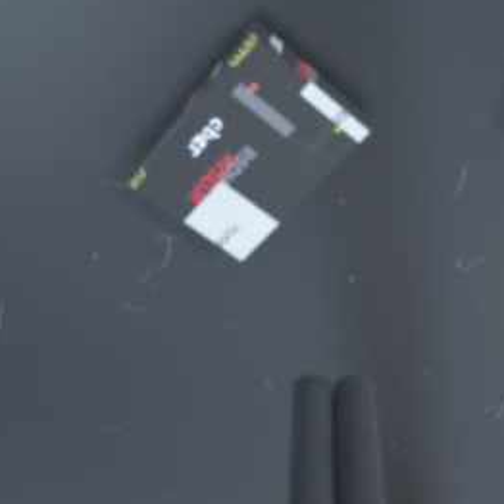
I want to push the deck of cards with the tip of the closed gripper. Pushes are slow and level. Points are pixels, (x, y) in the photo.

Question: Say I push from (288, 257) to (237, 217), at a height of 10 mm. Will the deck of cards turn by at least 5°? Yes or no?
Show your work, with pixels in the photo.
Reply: In the photo, it goes mostly left.
The center of mass is at (247, 150).
The push's line passes below the center of mass.
Pushing left, below the center of mass, turns it clockwise.
Answer: Yes
